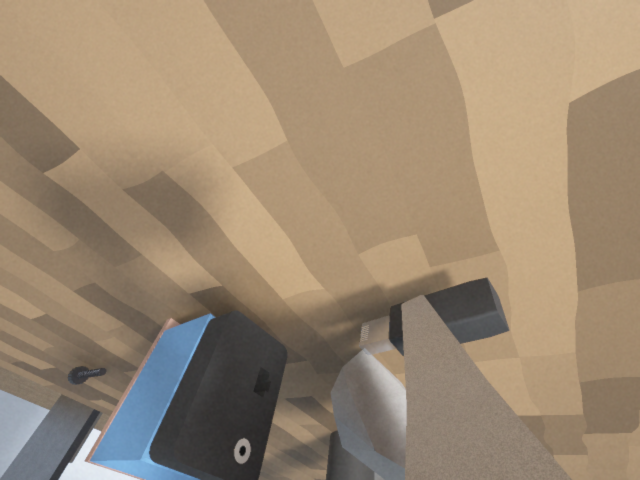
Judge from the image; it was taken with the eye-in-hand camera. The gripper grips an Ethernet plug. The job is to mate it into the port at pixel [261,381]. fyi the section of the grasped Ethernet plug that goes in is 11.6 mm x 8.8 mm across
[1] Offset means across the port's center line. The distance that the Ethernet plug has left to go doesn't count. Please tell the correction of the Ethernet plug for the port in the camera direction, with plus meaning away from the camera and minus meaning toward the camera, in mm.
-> -6 mm
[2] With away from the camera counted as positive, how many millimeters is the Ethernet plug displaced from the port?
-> 6 mm
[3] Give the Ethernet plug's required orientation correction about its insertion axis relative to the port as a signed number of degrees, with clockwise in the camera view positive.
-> -7°
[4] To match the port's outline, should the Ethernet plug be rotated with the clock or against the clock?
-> against
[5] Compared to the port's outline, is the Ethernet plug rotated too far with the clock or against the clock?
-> with
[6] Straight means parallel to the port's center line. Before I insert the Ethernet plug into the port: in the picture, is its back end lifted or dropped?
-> Lifted
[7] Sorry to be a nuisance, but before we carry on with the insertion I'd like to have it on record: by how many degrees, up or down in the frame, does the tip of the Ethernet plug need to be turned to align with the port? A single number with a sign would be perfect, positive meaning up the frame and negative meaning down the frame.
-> +2°
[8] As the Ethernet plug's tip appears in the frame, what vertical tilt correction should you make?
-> Tip tilted up
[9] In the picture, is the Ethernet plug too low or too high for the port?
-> It's too high in the picture.
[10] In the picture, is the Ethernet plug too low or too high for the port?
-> It's too high in the picture.
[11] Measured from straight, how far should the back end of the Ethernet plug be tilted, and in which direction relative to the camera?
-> 2°, away from the camera
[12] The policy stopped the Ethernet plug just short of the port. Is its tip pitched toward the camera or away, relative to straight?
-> Its tip is pitched away from the camera.
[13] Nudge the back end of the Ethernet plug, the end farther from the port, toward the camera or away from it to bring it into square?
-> Away from it
